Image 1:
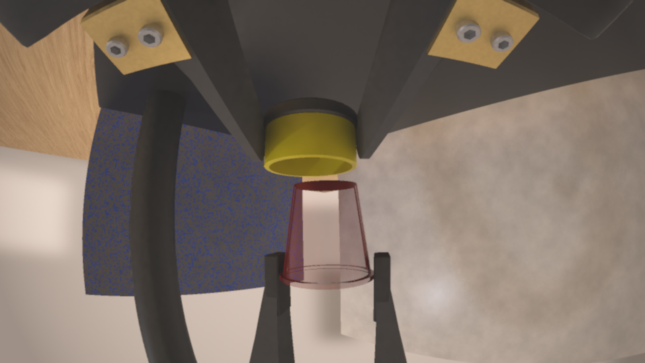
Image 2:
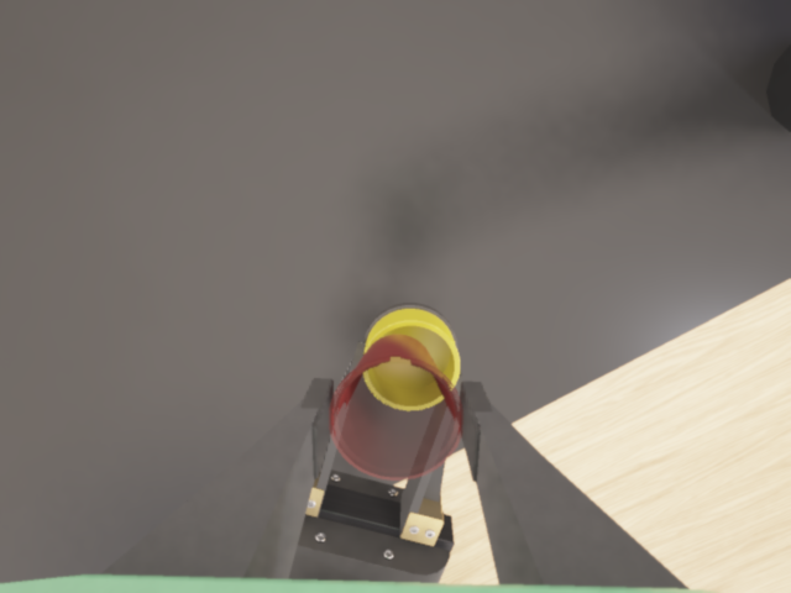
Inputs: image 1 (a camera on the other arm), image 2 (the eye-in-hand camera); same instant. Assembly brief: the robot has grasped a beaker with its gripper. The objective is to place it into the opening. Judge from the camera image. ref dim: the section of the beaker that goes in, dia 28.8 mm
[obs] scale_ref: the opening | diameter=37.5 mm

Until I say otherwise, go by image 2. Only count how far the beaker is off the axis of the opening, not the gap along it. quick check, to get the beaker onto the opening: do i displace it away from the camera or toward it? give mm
away from the camera, 3 mm
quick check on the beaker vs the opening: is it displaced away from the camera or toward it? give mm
toward the camera, 3 mm
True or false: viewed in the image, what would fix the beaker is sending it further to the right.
True
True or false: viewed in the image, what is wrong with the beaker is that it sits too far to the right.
False
